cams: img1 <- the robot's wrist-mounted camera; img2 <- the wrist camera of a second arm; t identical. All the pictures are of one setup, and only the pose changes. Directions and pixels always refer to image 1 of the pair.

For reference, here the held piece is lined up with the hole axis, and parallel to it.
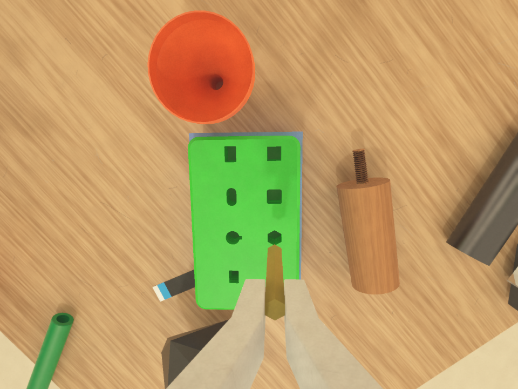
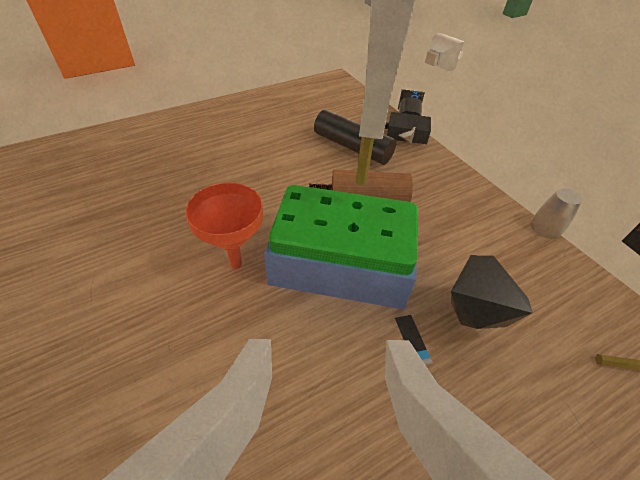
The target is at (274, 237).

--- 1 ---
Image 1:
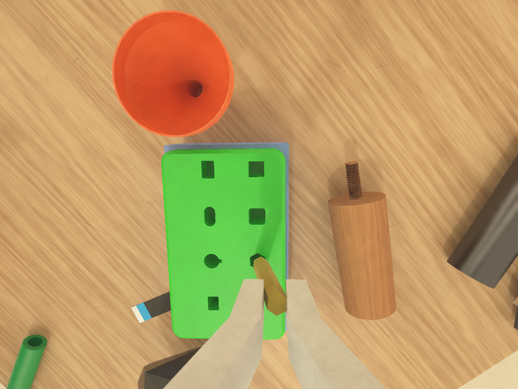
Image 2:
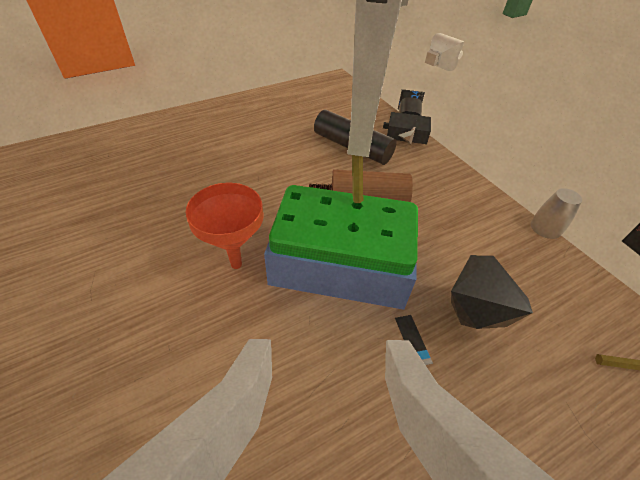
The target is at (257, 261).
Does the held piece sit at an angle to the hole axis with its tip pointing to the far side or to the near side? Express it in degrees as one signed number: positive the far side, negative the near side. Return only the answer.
9

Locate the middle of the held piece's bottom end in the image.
(260, 264)

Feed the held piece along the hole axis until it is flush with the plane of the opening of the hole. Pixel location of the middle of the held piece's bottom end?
(260, 261)

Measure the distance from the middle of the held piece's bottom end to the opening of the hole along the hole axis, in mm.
3.6 mm

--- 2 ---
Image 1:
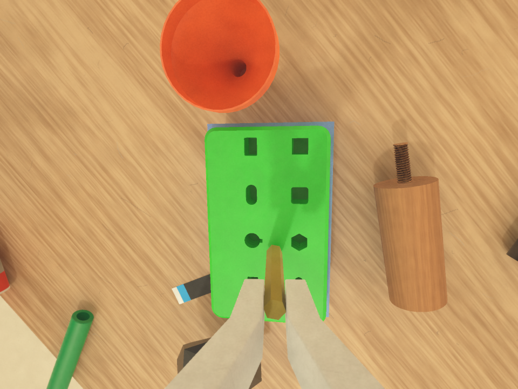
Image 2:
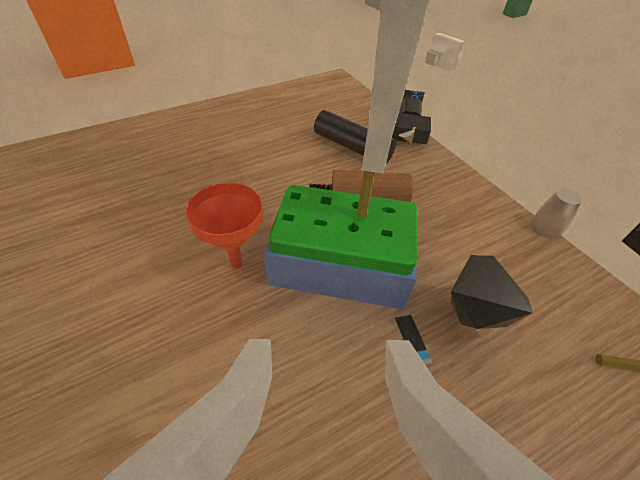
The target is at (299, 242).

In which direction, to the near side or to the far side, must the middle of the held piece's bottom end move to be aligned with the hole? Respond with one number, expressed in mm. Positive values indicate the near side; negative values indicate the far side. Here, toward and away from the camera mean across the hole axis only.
7.0

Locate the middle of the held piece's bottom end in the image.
(274, 251)

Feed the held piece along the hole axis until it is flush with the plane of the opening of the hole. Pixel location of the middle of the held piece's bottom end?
(275, 250)

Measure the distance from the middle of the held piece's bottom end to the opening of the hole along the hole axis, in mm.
2.5 mm

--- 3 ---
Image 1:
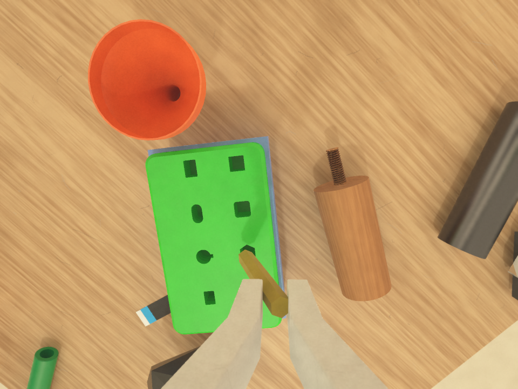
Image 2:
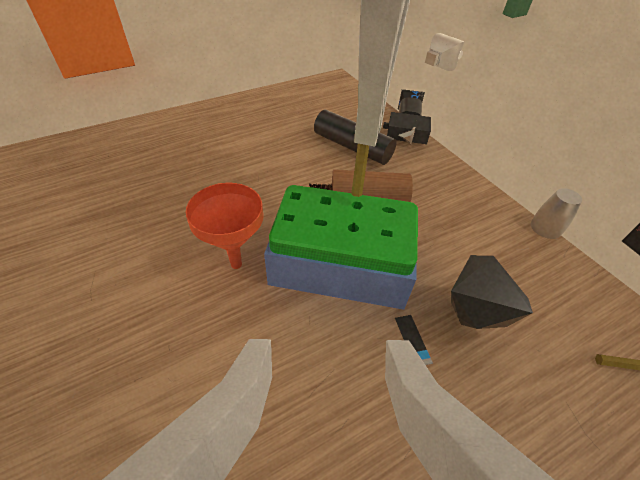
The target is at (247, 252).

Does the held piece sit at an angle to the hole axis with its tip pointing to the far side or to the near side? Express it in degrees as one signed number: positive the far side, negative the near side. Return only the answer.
7

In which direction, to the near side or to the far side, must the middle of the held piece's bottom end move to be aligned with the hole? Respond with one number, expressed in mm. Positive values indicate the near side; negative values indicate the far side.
-1.5

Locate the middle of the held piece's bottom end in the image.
(245, 257)

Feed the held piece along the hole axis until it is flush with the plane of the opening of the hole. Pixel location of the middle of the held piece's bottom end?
(247, 249)

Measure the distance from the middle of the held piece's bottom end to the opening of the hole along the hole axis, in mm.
10.3 mm

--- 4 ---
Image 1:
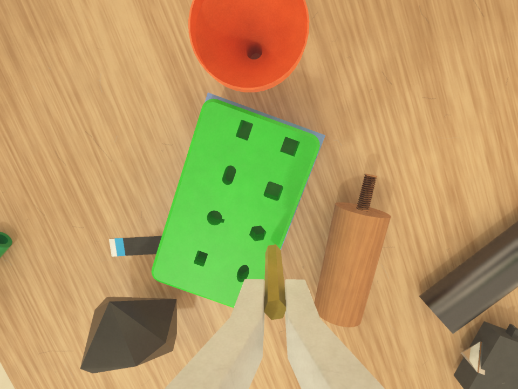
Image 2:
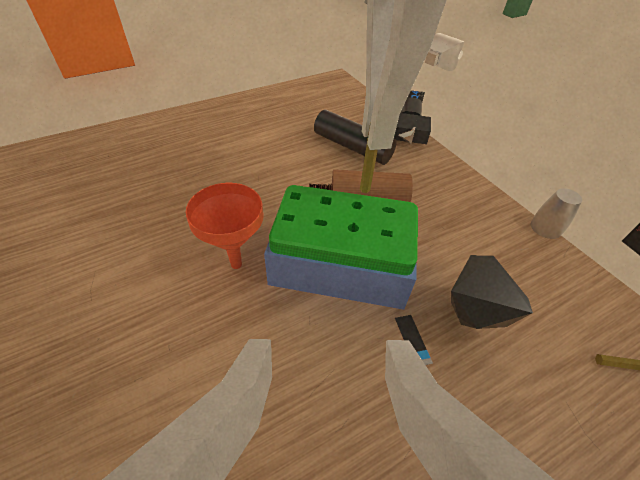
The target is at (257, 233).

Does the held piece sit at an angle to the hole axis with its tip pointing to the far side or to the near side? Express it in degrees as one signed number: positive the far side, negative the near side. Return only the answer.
0

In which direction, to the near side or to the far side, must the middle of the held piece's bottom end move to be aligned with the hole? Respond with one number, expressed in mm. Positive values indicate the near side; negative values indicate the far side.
6.3

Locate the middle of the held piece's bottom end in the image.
(273, 251)

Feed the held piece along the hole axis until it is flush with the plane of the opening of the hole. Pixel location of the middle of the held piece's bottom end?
(273, 246)

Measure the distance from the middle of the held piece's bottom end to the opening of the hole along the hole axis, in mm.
7.6 mm

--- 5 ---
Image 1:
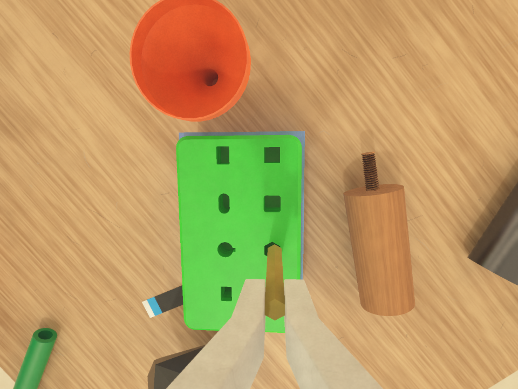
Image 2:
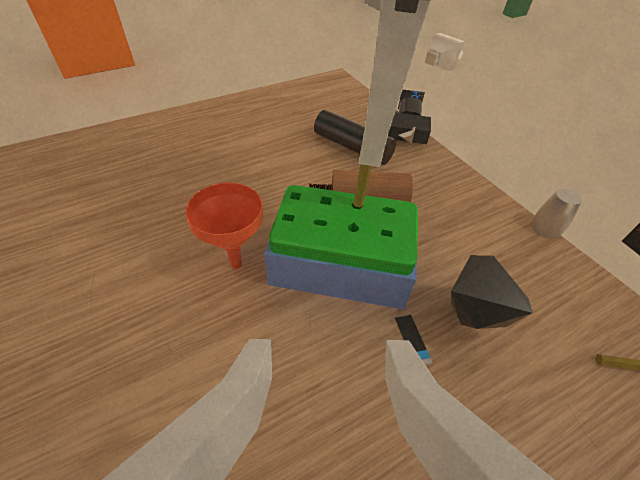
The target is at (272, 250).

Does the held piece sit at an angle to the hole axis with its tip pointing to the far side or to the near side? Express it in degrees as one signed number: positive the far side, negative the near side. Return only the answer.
-2

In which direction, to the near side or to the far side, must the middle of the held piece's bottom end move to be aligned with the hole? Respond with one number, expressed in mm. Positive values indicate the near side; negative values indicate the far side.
0.5

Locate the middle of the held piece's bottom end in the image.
(274, 251)

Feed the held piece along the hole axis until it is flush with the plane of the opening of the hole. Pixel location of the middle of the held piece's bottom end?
(274, 251)

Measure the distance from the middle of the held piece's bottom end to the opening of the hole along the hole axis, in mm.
0.3 mm
